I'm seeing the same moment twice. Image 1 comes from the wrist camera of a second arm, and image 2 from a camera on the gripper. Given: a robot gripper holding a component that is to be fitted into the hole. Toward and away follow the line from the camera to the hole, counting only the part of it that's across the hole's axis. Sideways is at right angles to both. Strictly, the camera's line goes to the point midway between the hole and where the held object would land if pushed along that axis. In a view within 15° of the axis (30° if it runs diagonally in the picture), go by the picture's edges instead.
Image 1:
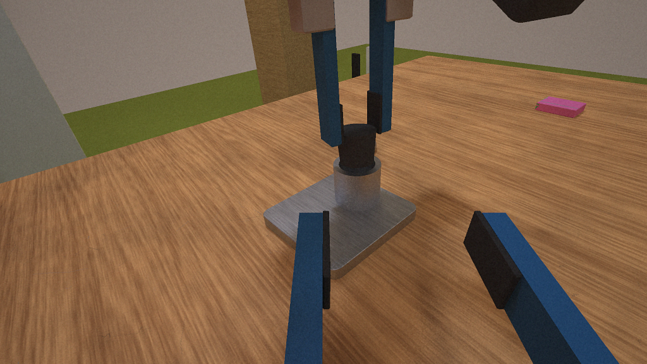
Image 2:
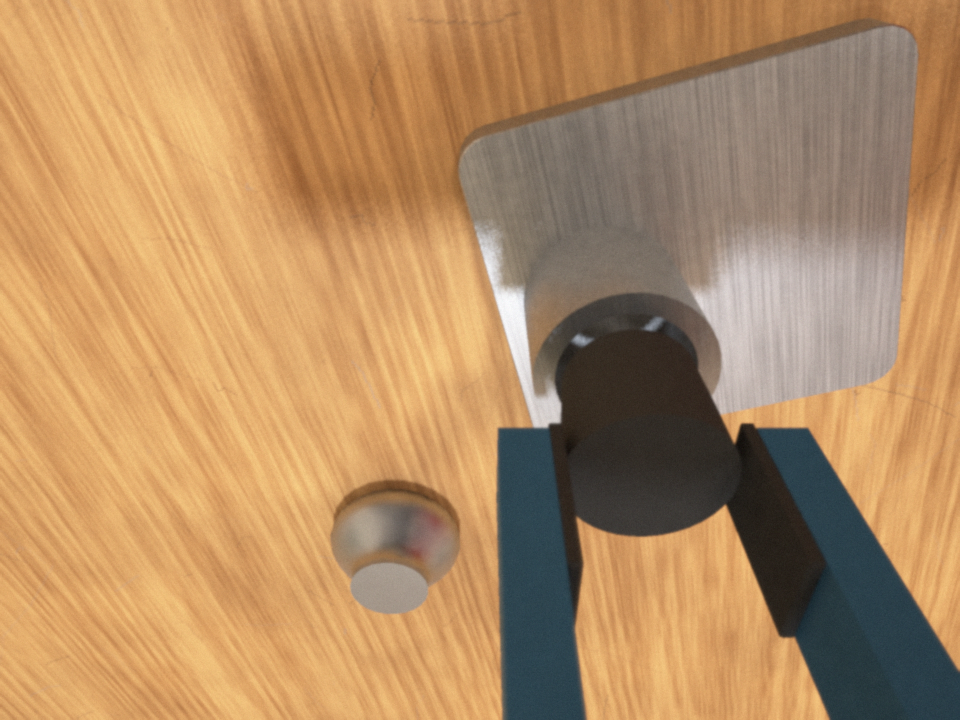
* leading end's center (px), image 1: (356, 160)
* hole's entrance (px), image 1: (356, 163)
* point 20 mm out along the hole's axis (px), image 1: (356, 137)
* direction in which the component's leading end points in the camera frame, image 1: [0.08, 0.88, 0.47]
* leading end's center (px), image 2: (628, 383)
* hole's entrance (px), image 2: (626, 376)
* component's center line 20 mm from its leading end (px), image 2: (646, 466)
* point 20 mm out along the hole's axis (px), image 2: (649, 449)
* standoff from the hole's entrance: 2 mm
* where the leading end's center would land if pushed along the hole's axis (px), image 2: (626, 376)
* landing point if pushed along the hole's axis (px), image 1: (356, 163)
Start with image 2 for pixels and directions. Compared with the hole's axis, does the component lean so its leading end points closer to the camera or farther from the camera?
closer
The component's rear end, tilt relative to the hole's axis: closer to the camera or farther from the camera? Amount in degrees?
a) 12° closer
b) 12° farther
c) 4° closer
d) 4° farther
d
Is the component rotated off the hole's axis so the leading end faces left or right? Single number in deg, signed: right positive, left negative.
+4
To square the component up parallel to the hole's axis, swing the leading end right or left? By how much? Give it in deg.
left, 4°
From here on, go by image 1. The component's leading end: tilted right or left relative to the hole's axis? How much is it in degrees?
right, 1°
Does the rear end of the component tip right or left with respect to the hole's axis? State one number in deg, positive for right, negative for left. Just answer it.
-1
